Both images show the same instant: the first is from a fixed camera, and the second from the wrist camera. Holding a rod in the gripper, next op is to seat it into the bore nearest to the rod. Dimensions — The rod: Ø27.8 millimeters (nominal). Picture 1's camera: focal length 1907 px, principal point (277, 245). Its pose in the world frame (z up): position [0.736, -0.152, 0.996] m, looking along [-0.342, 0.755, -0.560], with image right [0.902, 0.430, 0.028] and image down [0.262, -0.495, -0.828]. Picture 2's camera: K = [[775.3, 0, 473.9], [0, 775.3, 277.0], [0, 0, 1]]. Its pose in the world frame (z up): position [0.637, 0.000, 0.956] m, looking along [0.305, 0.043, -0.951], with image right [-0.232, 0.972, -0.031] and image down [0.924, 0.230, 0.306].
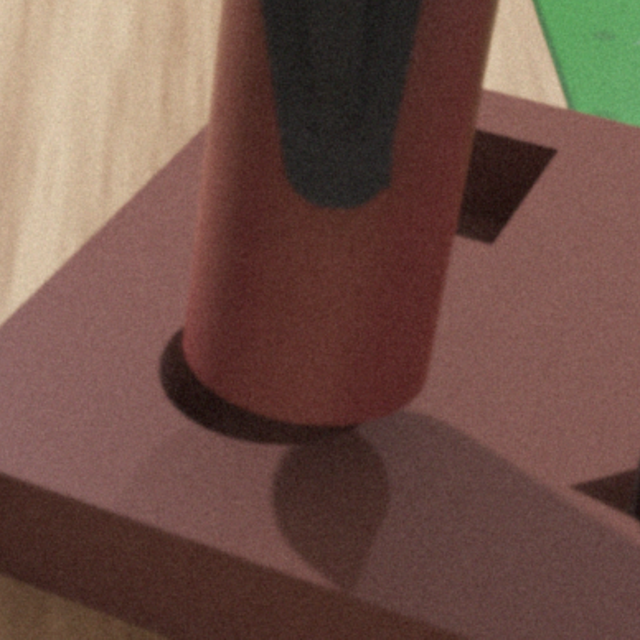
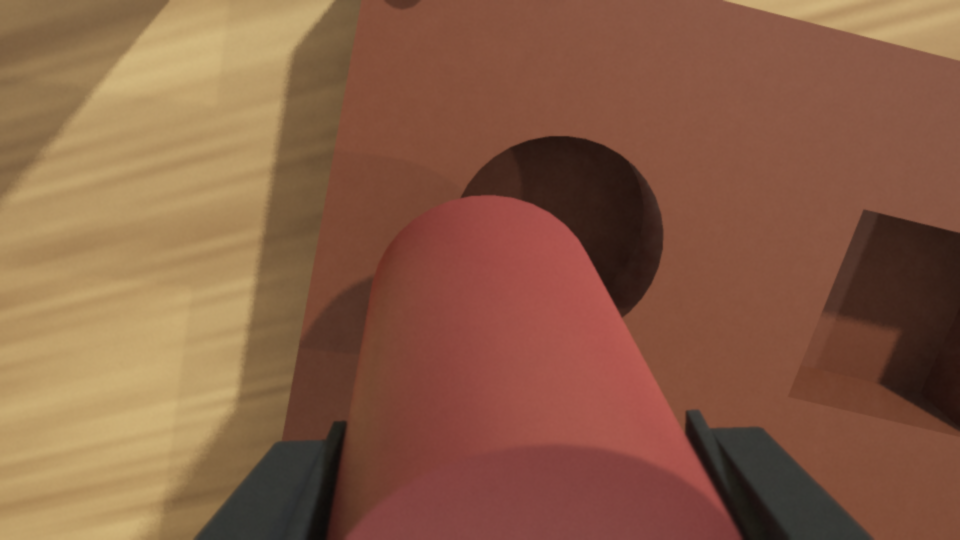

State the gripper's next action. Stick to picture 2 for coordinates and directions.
Tilt the rod's back end 4° left and 5° toward the camera, pivoting on its tip. Shift the rod 10 mm right and 4 mm toward the camera. Then guide it straight in.
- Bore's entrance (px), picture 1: (276, 369)
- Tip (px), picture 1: (305, 352)
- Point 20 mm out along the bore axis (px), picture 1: (281, 230)
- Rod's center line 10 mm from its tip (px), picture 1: (317, 277)
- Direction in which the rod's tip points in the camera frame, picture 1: [-0.12, 0.86, 0.50]
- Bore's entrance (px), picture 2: (556, 242)
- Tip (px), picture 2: (484, 304)
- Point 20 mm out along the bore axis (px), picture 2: (569, 291)
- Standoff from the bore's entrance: 10 mm
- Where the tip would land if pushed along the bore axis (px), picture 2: (485, 278)
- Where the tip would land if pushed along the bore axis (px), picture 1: (302, 423)
